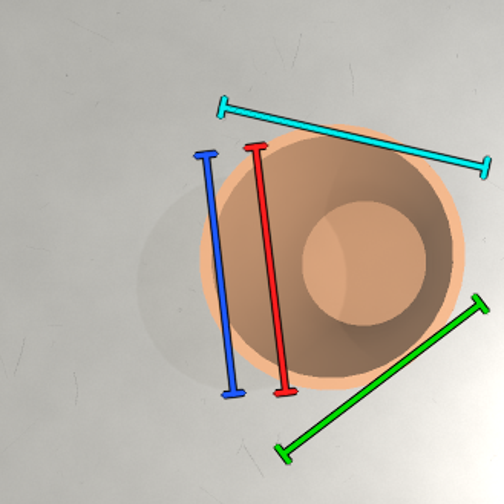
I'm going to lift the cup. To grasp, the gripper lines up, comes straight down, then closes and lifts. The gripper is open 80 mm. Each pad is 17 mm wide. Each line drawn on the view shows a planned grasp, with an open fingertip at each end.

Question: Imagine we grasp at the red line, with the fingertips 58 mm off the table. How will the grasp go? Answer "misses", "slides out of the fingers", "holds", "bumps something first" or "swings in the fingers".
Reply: holds
